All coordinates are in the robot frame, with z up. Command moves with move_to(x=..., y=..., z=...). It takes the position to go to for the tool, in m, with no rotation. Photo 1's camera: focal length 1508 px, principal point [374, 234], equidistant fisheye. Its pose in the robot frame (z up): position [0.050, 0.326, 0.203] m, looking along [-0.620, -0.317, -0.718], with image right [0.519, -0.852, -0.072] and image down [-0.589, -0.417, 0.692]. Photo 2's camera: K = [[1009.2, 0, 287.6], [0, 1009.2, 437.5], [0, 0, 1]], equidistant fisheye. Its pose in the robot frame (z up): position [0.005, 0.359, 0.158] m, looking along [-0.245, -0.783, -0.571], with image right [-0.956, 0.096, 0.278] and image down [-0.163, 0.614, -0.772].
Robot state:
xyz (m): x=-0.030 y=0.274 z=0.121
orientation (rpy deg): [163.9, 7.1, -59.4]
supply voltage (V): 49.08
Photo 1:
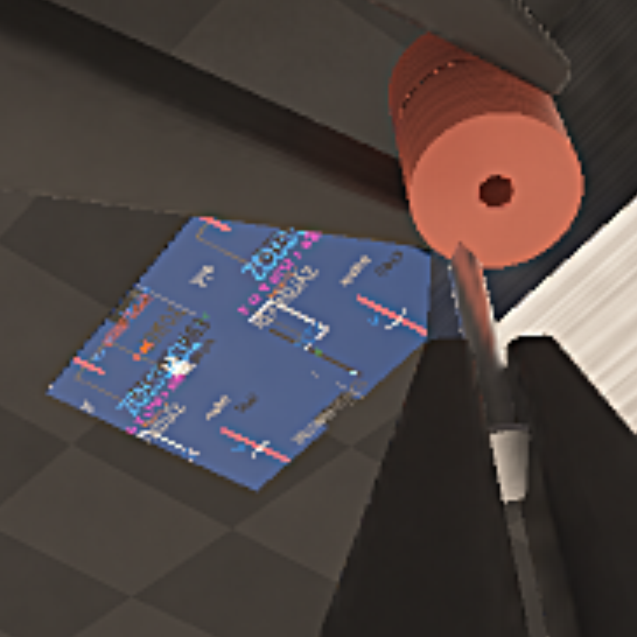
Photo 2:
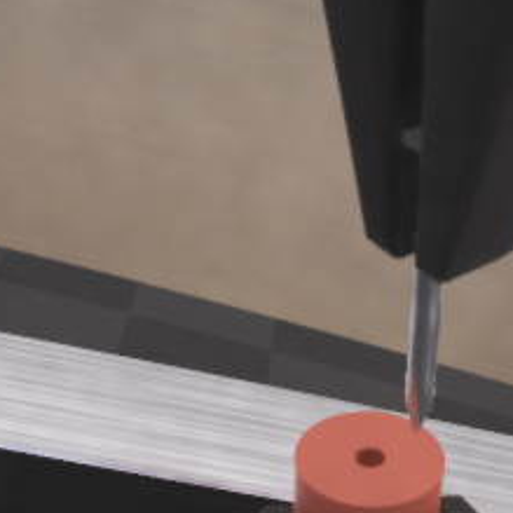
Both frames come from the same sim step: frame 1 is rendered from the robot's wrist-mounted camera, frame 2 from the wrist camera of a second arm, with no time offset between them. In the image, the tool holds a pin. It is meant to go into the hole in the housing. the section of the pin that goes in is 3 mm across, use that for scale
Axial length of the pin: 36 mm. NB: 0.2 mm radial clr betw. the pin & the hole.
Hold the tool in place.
move_to(x=-0.030, y=0.274, z=0.121)

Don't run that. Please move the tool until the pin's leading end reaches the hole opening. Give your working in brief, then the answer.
Now at x=-0.030 y=0.274 z=0.121
Move by x=0.003 y=-0.002 z=-0.006
x: -0.030 + 0.003 = -0.027
y: 0.274 - 0.002 = 0.272
z: 0.121 - 0.006 = 0.115
=> move_to(x=-0.027, y=0.272, z=0.115)
